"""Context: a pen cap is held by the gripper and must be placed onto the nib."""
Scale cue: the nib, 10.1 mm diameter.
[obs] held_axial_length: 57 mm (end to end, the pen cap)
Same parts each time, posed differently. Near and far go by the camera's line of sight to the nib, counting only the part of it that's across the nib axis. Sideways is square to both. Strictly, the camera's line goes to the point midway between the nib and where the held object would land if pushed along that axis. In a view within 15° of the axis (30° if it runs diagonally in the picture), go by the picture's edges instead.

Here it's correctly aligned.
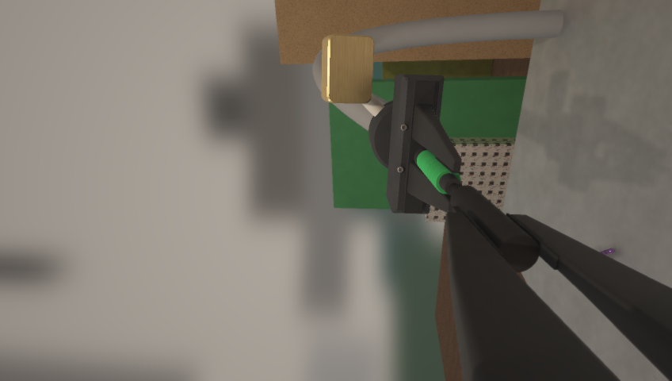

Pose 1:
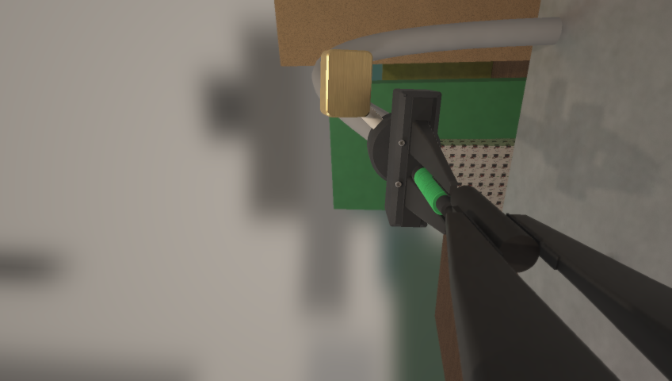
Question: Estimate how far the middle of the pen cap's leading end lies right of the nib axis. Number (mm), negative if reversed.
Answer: 1.2
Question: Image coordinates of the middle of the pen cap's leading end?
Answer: (464, 198)
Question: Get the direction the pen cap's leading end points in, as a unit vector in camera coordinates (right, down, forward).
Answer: [0.02, -0.30, 0.95]

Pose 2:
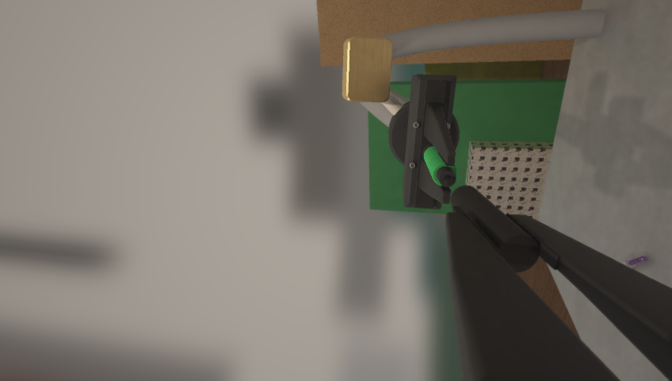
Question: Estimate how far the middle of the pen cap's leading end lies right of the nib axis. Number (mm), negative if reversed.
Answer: 2.2
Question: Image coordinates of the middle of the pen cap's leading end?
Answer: (464, 198)
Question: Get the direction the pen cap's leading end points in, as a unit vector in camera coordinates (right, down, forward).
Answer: [0.02, -0.30, 0.95]

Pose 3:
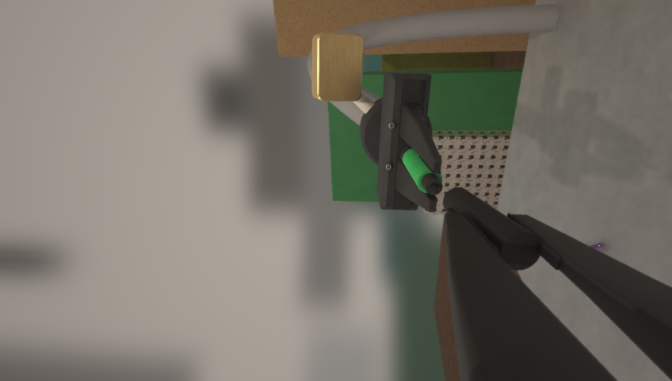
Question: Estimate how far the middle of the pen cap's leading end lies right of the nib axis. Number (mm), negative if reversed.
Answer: 5.3
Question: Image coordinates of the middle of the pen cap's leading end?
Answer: (456, 200)
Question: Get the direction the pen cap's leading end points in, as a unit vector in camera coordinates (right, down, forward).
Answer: [-0.06, -0.26, 0.96]

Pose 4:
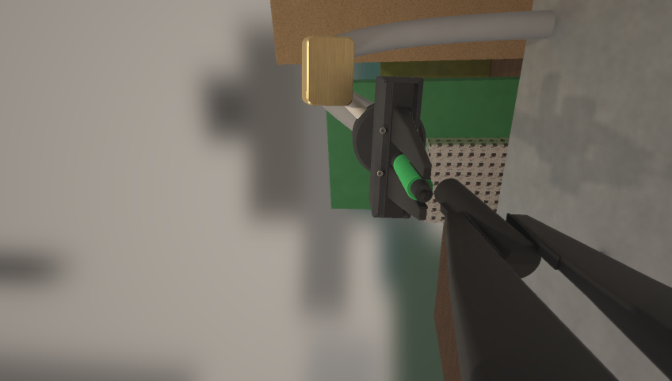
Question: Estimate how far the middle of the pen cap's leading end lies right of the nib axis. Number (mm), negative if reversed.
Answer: 8.4
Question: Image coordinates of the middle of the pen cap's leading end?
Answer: (447, 191)
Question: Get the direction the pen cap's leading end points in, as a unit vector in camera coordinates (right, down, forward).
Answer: [-0.17, -0.42, 0.89]

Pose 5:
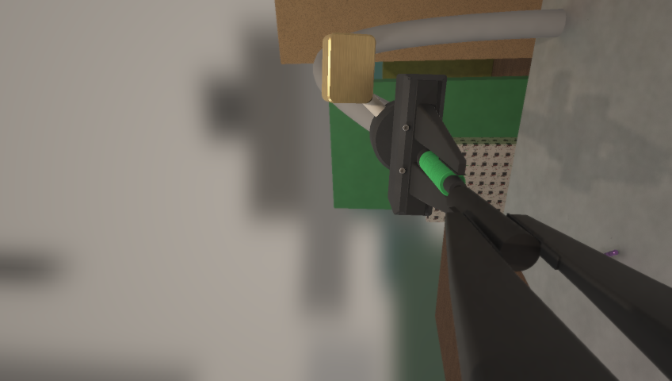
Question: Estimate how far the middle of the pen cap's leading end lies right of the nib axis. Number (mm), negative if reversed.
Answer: -2.7
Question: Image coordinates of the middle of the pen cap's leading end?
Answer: (460, 199)
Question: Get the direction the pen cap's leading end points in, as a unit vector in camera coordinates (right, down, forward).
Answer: [-0.02, -0.28, 0.96]

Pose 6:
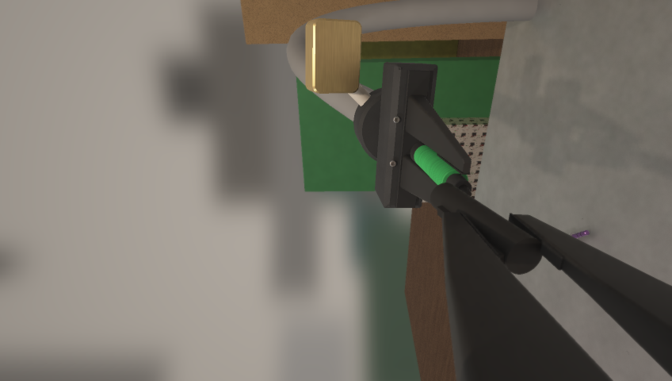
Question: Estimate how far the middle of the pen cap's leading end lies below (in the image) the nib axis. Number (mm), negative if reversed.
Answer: 8.9
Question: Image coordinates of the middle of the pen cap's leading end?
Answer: (443, 196)
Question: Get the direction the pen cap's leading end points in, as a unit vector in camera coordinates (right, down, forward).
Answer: [-0.21, -0.34, 0.92]
